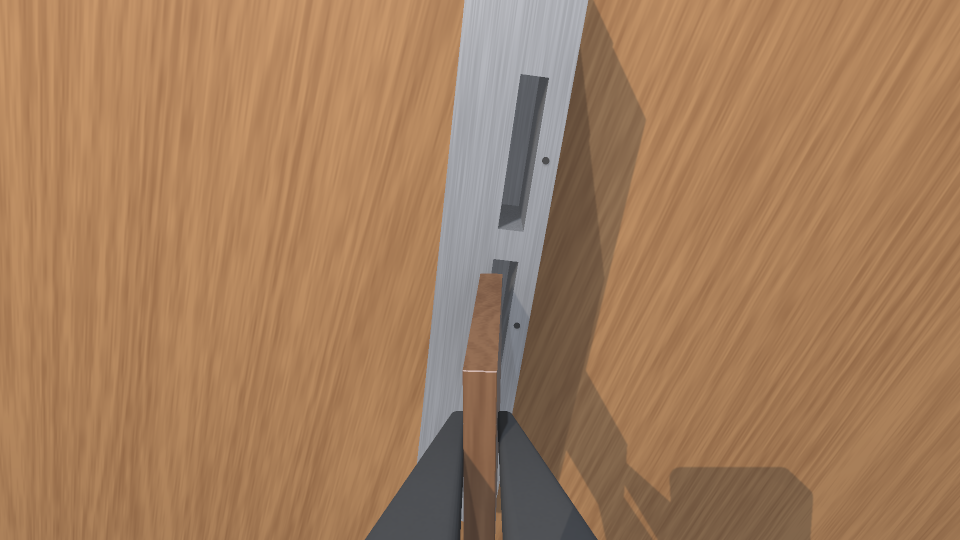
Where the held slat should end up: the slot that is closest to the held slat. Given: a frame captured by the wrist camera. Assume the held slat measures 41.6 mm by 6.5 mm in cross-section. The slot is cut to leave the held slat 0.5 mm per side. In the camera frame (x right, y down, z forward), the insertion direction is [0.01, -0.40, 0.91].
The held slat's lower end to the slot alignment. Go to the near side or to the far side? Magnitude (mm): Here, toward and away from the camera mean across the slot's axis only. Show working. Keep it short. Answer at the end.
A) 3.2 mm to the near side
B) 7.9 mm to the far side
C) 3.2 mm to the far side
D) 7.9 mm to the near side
Leading end at [490, 338], slot at [496, 322]
Gap along the axis ≈ 3.7 mm
Pushed straight in, it lands at [490, 332]
Its miss has a component of 9.0 px to the far side
Scale that way ≈ 2.8 px/mm
Offset = 9.0 / 2.8 = 3.2 mm
So: A
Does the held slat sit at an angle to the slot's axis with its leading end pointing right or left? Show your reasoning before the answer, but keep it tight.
Leading end at [490, 338]
50 mm back along its center line: [482, 430]
If it were straight, that would be at [492, 452]
The difference has a component of 9.2 px left
At about 4.49 px/mm, that's 9.2 / 4.49 = 2.0 mm
Its tail end leans asin(2.0 / 50) = 2° that way, so its leading end points right
So: Right
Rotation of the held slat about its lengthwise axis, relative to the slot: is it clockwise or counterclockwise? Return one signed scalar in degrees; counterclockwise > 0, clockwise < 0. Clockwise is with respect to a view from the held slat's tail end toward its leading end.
7
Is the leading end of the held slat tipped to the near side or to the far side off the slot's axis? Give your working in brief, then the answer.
If it were straight, the held slat would be seen about 31° from end-on
It's seen about 24° from end-on
Its tail end leans 31 - 24 = 7° to the near side, so its leading end points to the far side
So: Far side
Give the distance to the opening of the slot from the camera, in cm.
17.3 cm
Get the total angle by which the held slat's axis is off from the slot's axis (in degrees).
7°
